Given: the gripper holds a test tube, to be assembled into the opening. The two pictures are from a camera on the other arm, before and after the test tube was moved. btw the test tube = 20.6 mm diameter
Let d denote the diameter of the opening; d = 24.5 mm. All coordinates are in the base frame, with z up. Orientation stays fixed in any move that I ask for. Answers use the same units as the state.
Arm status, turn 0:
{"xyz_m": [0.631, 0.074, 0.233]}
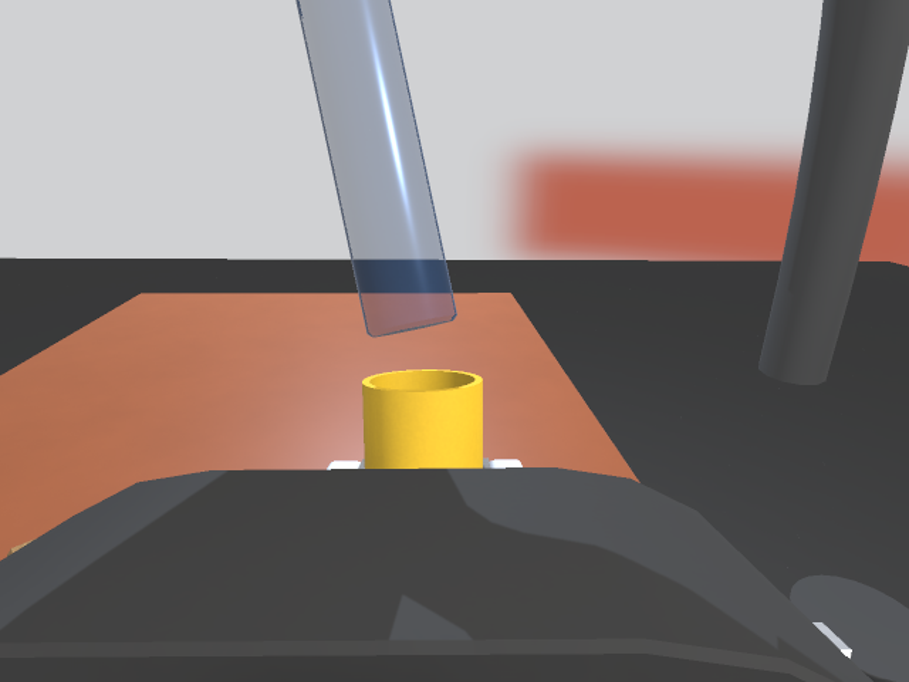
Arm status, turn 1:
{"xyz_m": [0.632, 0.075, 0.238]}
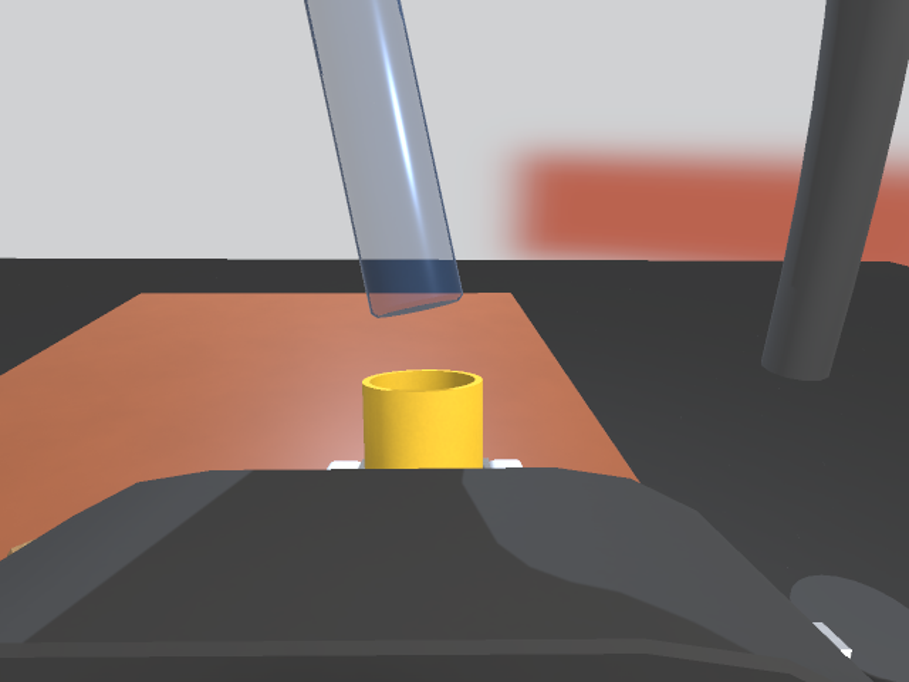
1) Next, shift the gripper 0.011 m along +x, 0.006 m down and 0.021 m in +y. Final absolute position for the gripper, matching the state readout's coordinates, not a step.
[0.643, 0.096, 0.232]
